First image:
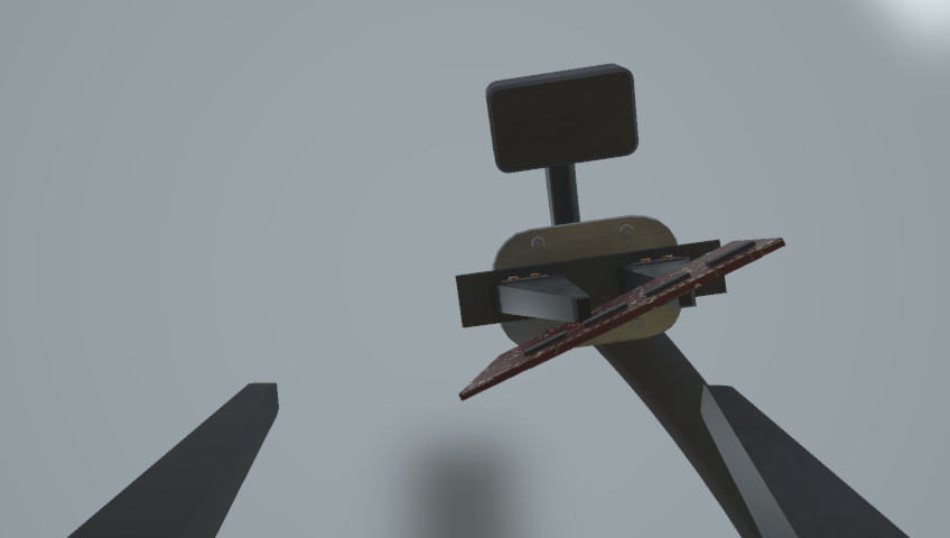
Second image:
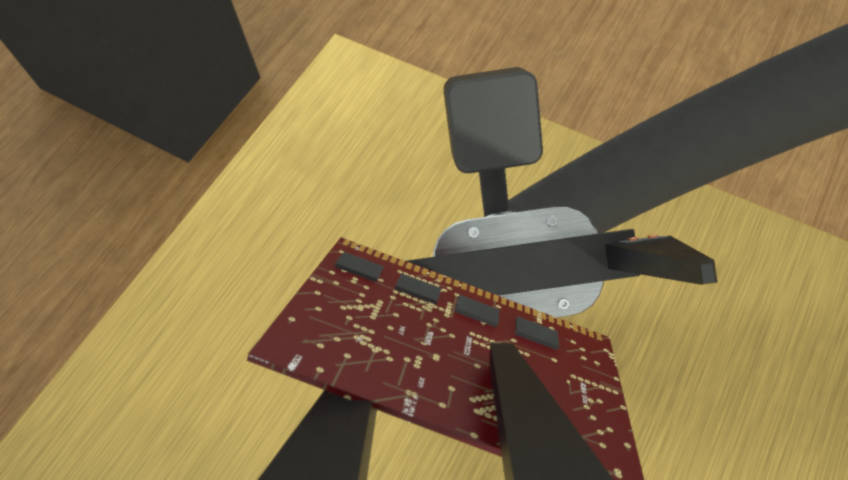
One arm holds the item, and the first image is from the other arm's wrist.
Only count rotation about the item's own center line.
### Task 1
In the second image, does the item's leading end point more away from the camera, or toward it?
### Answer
away
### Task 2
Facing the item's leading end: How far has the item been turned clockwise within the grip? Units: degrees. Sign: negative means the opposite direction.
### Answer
-19
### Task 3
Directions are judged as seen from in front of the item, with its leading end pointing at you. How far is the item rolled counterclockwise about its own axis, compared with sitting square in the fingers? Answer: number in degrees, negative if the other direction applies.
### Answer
19
